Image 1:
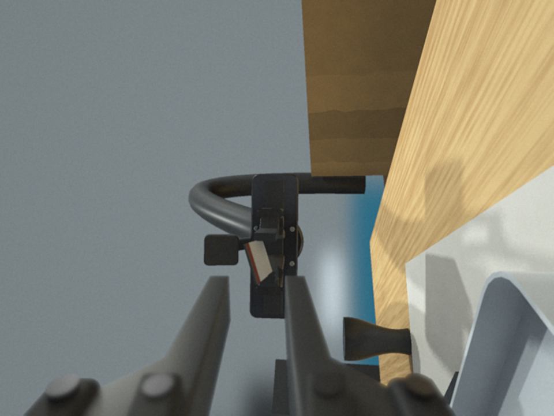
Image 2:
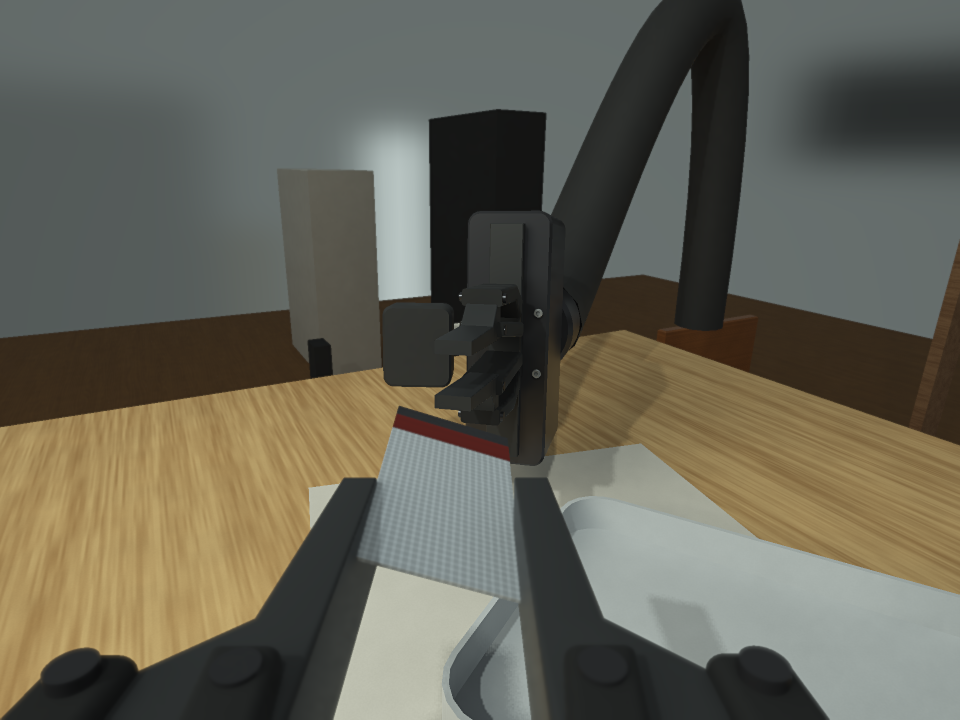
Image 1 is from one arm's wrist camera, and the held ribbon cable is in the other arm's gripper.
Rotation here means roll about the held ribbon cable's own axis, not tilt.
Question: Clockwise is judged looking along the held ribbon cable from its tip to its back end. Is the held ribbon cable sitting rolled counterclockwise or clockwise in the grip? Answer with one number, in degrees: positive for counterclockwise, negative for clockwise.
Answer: +19

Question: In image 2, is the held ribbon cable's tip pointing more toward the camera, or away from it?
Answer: Away

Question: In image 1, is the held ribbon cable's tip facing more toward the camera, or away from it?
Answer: Toward

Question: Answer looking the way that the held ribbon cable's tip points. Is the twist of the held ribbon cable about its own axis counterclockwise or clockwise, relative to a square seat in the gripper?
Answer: Clockwise

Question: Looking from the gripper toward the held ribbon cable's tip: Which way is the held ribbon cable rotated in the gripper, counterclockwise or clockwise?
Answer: Clockwise
